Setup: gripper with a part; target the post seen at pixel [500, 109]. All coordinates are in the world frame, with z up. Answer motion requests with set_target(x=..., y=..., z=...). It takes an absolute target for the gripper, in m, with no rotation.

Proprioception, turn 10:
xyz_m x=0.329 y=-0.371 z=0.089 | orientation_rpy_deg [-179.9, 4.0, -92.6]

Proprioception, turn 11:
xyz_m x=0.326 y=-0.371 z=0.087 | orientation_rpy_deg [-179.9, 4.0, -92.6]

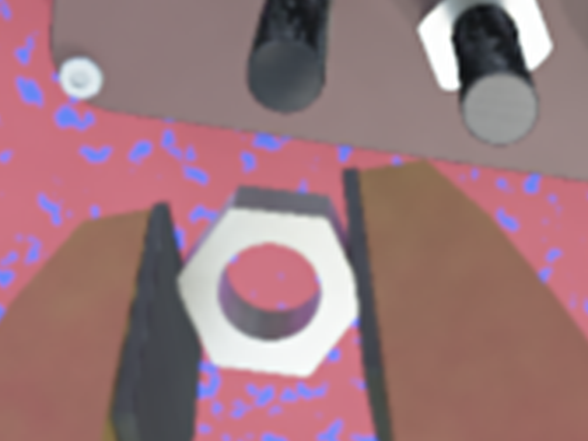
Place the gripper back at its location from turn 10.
set_target(x=0.329, y=-0.371, z=0.089)
